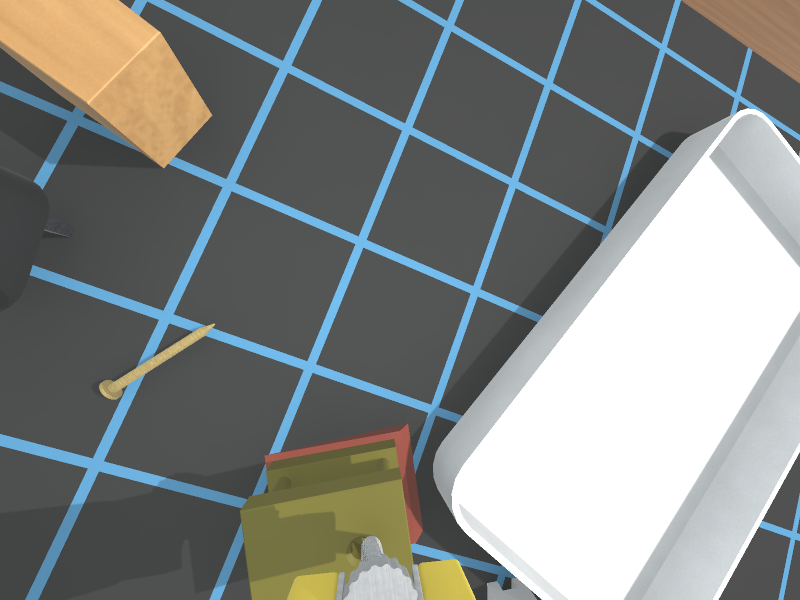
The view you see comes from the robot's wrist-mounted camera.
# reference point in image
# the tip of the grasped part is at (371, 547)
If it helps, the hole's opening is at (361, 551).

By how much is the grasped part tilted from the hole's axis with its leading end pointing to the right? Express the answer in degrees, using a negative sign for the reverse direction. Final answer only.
-2.3
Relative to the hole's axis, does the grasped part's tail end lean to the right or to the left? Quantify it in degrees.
2.3° right
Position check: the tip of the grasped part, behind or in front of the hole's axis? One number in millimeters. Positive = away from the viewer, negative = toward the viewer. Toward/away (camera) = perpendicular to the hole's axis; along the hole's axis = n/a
-1.9
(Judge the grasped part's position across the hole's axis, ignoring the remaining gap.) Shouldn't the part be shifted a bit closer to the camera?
No
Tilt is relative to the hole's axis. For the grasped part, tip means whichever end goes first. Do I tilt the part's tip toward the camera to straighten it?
Yes.
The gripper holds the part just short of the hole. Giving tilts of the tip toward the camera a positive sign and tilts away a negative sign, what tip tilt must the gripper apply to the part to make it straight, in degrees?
+21.8°
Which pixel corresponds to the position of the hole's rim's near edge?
(361, 540)
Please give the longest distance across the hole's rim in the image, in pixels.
23
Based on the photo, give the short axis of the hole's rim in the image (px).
21
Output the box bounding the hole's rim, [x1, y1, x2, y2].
[350, 540, 372, 562]
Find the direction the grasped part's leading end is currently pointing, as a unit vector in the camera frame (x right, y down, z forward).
[-0.13, 0.40, 0.91]
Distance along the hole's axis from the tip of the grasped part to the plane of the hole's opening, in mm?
1.2 mm
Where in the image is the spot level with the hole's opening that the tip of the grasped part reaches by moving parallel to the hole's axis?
(371, 544)
